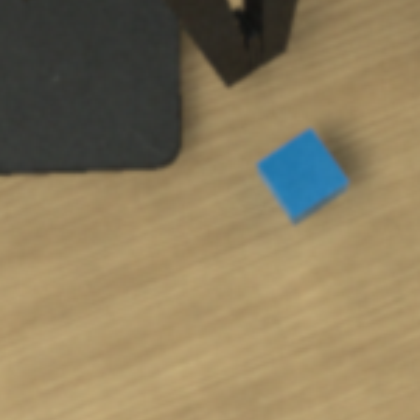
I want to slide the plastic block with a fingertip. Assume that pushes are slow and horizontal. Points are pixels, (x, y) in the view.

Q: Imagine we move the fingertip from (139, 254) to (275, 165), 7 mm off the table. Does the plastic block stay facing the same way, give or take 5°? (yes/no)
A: no
